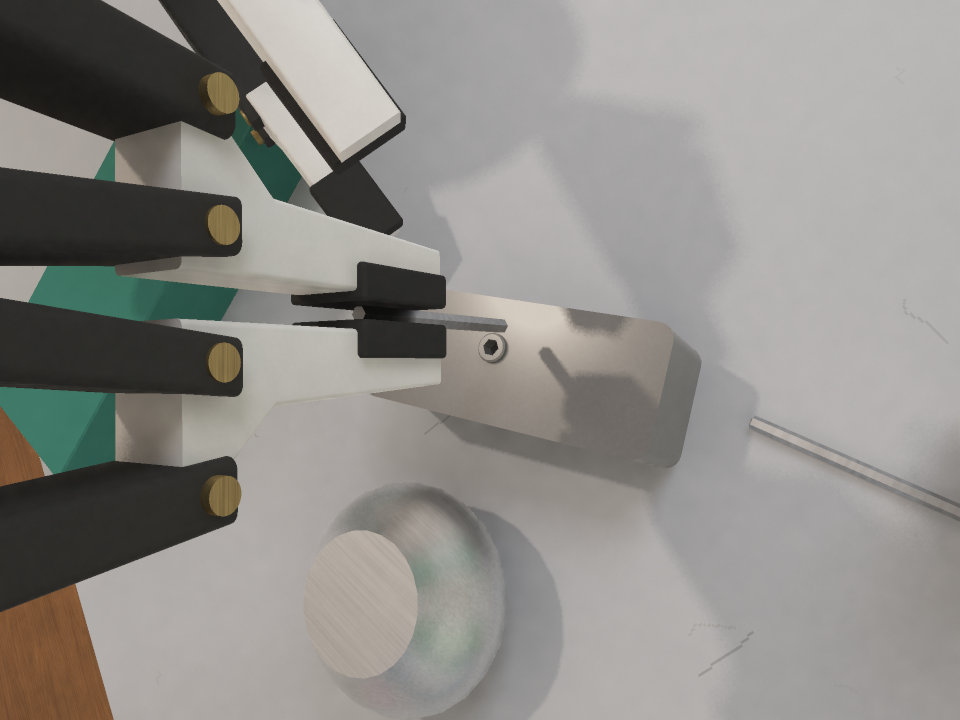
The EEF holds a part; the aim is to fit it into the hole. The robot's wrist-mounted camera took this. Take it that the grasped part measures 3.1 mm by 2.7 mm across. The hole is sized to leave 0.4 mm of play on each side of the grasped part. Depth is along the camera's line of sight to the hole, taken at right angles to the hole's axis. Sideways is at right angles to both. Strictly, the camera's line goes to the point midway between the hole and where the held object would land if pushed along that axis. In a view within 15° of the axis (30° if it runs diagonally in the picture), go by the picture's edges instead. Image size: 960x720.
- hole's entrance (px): (490, 347)
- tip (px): (501, 326)
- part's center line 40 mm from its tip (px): (381, 315)
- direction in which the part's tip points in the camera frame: [0.52, 0.01, 0.85]
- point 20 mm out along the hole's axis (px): (445, 327)
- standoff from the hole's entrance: 9.8 mm
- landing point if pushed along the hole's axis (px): (521, 336)
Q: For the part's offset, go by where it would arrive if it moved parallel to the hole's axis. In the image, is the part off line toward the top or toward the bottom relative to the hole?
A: Toward the top
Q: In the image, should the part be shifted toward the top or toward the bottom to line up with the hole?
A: Toward the bottom
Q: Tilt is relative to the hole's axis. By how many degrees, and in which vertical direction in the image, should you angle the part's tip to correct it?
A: 11° down
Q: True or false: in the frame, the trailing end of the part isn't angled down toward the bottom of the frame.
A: False
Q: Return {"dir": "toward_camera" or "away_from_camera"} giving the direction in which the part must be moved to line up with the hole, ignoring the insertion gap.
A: {"dir": "away_from_camera"}
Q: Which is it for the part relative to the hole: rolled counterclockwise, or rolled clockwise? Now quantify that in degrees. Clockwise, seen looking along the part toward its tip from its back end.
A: counterclockwise, 11°
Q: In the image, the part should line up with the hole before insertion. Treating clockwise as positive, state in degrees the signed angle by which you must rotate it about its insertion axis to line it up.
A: +11°
